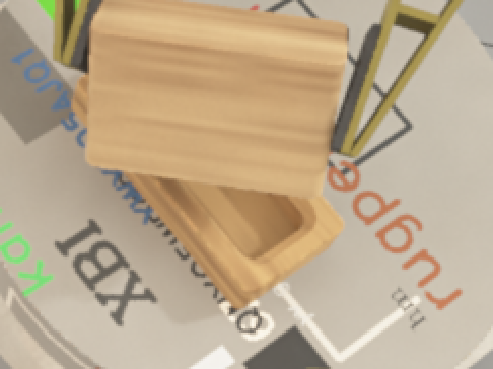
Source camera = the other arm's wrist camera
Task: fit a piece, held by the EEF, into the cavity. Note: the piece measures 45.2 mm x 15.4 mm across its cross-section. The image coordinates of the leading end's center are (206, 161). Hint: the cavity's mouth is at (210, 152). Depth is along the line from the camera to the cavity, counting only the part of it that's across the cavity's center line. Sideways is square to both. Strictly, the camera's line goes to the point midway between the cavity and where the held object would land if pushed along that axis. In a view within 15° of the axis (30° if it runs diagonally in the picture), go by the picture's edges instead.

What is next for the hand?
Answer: Swing the piece's back end 16° right and 23° toward the camera, pivoting on its leading end. Roll it 38° clockwise, as seen from its back end. Shift the piece 7.9 mm away from the camera. Then push it straight in.
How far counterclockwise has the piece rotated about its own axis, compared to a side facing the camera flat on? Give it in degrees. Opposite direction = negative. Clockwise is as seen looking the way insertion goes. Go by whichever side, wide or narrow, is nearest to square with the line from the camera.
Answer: -4
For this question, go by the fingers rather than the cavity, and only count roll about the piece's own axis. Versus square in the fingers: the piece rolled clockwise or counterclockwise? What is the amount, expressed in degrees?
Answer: Counterclockwise, 5°
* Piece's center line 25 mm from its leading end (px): (219, 47)
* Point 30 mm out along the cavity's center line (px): (248, 75)
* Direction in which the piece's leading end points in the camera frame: [-0.06, 0.76, 0.65]
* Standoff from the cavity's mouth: 9.7 mm
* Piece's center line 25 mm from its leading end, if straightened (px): (239, 95)
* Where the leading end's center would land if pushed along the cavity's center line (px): (195, 183)
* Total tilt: 28°
